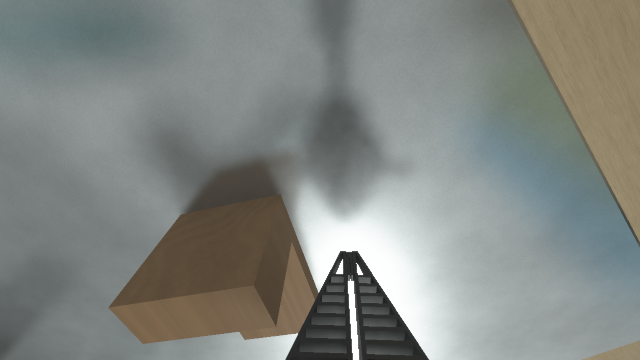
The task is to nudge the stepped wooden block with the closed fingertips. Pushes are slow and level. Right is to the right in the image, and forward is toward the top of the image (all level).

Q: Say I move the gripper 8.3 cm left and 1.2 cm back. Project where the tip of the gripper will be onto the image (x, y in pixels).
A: (198, 266)

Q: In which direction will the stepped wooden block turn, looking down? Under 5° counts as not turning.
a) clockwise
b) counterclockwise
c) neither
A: c
